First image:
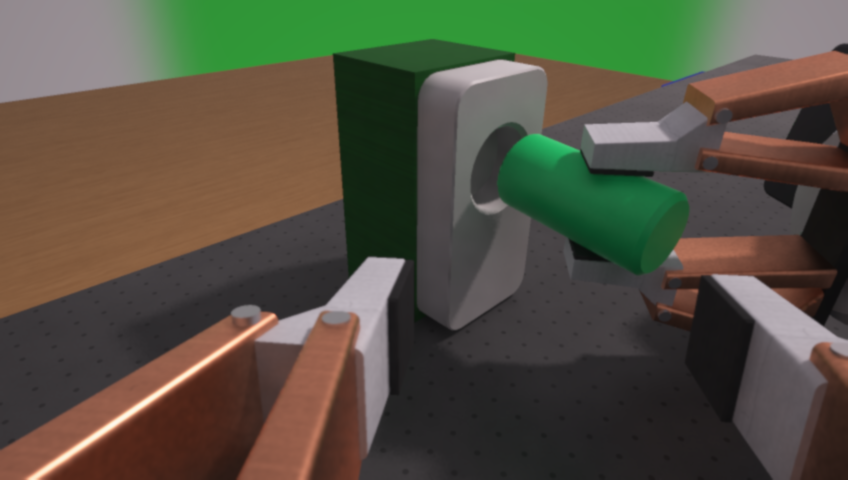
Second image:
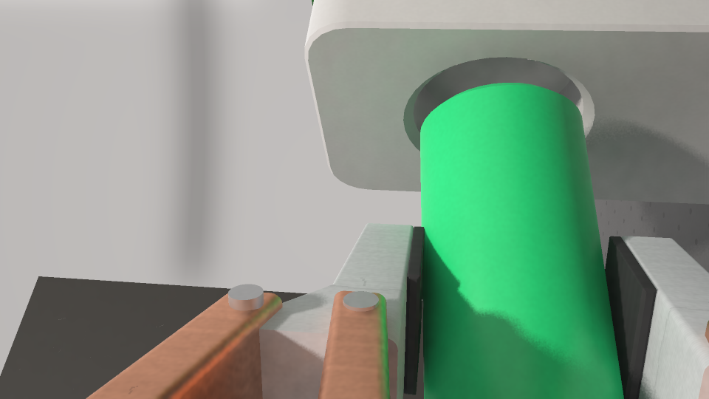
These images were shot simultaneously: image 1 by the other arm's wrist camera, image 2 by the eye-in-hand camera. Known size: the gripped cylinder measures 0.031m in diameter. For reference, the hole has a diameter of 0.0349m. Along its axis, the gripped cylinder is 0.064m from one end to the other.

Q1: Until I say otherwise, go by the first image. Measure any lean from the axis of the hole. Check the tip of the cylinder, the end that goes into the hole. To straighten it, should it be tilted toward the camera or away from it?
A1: Toward the camera
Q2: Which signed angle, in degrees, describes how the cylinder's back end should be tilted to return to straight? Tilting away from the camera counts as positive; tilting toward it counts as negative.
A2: +3.0°
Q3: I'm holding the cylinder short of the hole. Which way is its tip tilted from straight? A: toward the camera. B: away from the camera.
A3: B
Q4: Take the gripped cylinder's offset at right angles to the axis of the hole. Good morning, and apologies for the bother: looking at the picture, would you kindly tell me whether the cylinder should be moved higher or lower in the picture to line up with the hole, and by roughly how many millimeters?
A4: Lower, by 2.8 mm
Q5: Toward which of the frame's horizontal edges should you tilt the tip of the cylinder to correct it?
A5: Toward the bottom edge
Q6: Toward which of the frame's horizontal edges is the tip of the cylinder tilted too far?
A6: Toward the top edge
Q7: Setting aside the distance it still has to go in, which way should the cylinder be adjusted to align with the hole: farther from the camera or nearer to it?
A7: Nearer
